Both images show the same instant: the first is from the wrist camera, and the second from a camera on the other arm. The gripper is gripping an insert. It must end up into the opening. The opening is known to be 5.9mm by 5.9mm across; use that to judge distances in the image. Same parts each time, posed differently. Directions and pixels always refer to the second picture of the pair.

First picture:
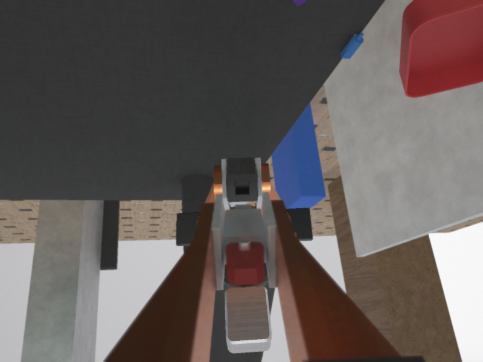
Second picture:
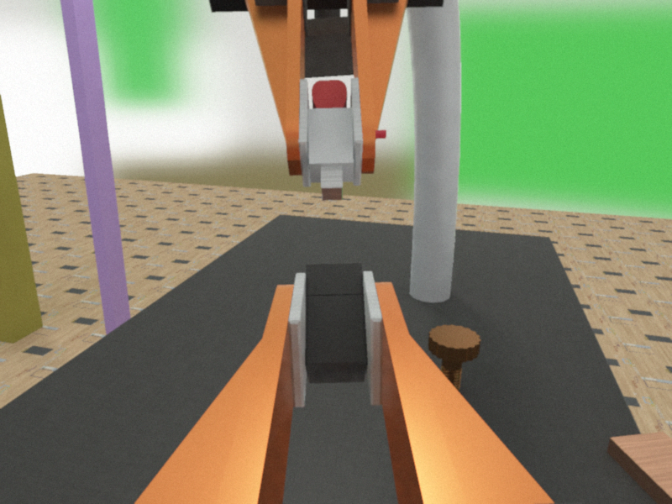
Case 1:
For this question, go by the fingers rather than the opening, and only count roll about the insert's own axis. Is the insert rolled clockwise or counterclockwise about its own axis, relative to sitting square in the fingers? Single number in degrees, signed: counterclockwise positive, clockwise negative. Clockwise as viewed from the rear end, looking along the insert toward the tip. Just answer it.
0

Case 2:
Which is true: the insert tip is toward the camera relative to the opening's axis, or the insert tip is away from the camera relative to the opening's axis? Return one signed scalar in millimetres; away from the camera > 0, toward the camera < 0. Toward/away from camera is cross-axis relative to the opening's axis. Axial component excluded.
0.0

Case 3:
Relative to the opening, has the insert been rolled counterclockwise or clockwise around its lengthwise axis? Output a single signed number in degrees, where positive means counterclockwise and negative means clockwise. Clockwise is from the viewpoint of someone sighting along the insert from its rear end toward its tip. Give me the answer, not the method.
0
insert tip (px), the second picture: (332, 194)
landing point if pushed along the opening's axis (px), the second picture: (334, 275)
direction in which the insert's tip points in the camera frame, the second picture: [0.02, 0.86, -0.52]

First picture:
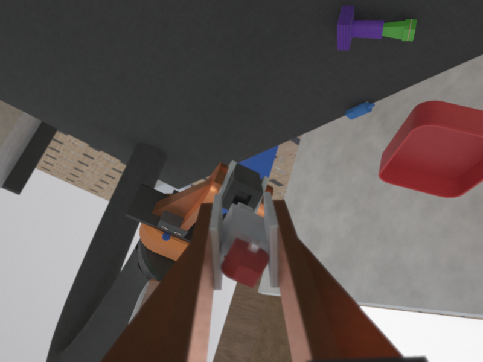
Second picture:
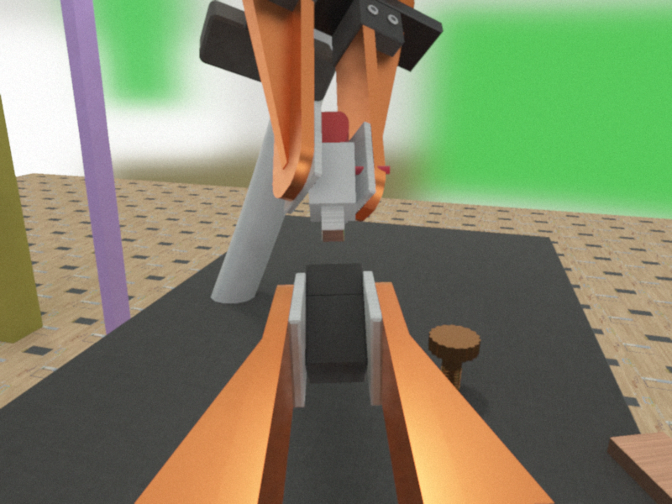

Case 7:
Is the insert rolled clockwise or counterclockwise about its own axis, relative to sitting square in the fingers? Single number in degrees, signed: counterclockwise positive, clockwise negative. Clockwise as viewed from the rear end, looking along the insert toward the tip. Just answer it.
-29

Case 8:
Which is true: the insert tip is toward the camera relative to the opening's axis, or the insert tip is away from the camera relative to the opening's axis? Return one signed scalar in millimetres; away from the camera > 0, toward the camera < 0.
0.1

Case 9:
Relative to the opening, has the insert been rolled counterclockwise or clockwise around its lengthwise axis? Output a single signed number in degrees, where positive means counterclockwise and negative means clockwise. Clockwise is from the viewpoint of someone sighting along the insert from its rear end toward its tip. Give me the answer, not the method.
0
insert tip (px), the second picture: (333, 235)
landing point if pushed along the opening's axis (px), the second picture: (334, 275)
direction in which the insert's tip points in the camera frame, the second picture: [0.02, 0.85, -0.52]

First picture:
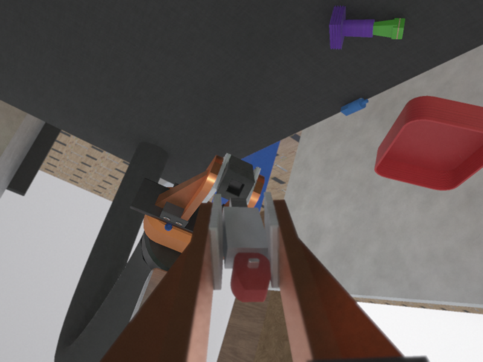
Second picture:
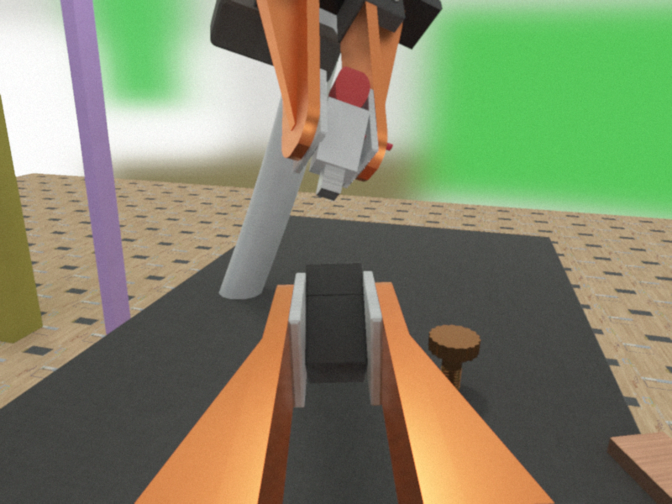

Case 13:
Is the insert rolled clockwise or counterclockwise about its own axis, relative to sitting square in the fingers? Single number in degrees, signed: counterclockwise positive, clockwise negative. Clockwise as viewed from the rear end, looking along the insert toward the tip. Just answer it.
-10

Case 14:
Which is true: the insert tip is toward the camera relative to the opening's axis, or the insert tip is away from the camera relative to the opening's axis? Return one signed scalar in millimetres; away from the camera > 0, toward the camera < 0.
3.8

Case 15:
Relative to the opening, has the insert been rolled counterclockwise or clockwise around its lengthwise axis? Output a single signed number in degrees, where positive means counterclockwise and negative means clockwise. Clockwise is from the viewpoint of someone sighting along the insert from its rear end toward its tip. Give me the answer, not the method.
19
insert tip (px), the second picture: (327, 194)
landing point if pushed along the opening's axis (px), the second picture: (329, 283)
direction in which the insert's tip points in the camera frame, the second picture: [-0.17, 0.92, -0.36]

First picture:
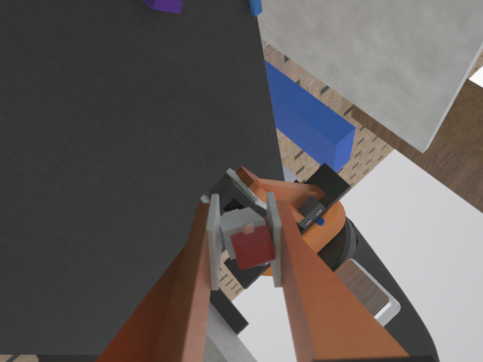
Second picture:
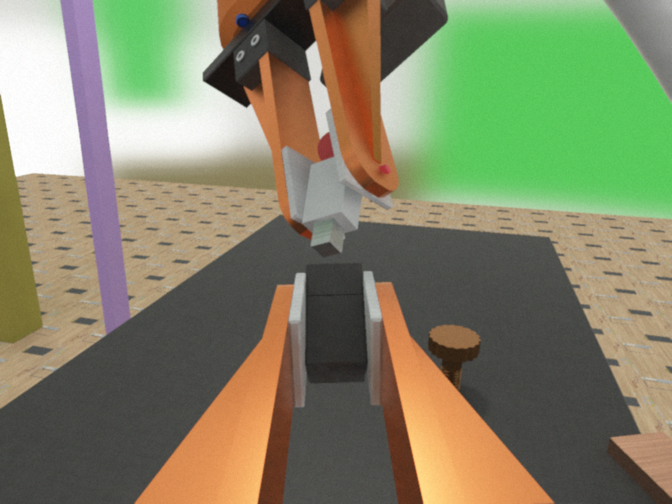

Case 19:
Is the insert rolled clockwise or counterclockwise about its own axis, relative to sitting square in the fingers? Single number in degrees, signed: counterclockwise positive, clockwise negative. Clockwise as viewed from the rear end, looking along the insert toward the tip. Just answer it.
13

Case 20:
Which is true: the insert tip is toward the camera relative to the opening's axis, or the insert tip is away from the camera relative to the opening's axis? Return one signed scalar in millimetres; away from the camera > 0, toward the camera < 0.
0.2

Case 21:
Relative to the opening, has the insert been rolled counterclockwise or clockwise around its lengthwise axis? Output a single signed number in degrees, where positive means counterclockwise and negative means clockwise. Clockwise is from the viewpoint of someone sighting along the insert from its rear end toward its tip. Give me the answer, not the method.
-31
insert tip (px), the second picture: (326, 249)
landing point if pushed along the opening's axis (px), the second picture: (326, 276)
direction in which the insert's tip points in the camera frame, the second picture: [-0.11, 0.83, -0.55]

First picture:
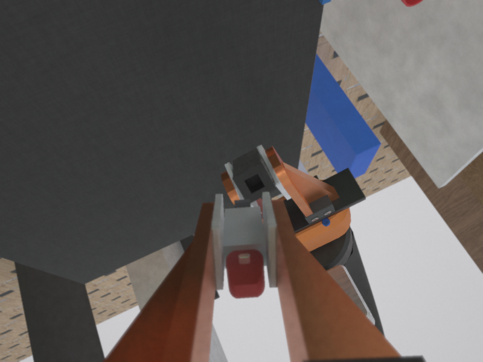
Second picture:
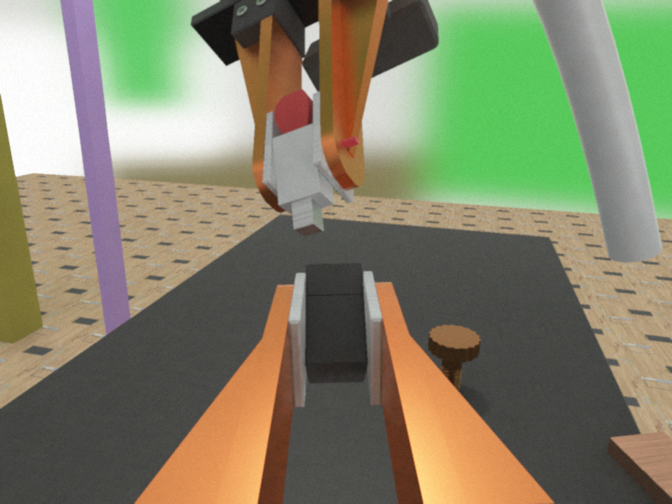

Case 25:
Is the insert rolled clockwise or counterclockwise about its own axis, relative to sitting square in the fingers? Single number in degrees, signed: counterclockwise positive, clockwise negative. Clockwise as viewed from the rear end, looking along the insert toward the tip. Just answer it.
2

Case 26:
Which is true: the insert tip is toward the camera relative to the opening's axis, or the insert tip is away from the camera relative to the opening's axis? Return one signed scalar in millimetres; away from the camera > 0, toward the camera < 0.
-1.0

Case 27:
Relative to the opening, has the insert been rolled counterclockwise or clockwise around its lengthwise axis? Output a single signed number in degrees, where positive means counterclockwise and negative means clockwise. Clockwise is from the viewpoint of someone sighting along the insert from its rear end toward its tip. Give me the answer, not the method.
-25
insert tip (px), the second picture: (308, 230)
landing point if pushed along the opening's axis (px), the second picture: (308, 274)
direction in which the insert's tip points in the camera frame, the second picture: [0.10, 0.92, -0.38]
